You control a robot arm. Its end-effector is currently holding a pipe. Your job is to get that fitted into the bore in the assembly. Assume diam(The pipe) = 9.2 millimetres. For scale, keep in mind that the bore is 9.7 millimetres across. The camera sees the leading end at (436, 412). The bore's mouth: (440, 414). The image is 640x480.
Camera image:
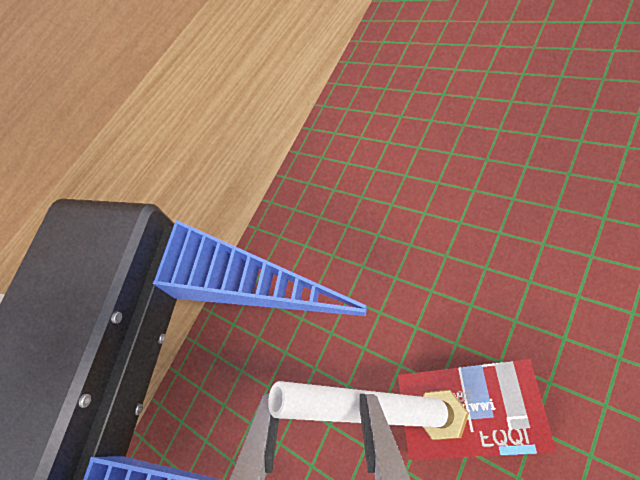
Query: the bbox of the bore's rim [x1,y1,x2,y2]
[427, 399, 454, 428]
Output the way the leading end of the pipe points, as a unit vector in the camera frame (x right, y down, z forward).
[0.81, 0.27, 0.52]
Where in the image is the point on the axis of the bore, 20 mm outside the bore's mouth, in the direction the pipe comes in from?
(431, 410)
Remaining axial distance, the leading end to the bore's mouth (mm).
Can't tell exactly when looking along the axis: about 0 to 13 mm. A side view would help.
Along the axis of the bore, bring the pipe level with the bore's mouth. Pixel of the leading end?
(440, 414)
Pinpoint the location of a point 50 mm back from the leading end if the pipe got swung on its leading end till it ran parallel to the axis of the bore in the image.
(406, 400)
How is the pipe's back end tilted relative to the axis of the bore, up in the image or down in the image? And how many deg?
Up, 1°
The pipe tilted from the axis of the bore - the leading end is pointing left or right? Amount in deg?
Right, 32°
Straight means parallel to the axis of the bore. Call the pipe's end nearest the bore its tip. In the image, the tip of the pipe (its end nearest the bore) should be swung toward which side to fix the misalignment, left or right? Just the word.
left
